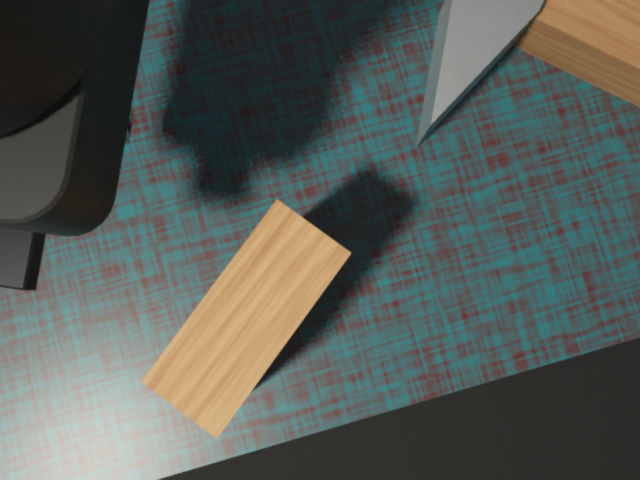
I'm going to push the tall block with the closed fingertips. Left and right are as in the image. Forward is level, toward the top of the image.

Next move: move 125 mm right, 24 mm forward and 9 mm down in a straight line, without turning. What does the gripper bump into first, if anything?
The hammer
